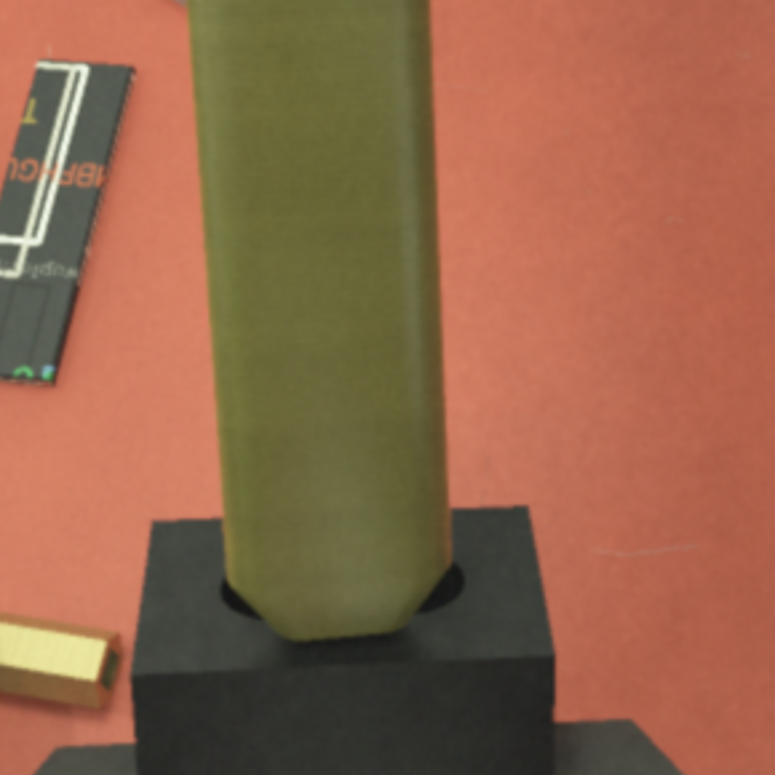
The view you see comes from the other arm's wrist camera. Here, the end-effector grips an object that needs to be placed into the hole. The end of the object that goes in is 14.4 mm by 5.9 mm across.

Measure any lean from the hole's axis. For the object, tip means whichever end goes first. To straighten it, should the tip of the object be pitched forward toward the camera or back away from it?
The tip should be pitched back away from the camera.

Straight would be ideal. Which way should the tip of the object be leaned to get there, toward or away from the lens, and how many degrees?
Away from the lens, 5°

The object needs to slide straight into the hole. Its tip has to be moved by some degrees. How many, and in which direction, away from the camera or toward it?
5 degrees, away from the camera.

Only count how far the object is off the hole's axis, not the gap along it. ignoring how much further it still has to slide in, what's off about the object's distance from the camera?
it's too close

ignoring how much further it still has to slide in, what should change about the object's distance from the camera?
make it farther

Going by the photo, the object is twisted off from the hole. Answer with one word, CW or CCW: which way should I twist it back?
CW

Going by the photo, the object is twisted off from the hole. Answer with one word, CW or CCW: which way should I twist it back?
CW

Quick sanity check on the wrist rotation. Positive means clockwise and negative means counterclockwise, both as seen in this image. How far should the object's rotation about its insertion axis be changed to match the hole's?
3°
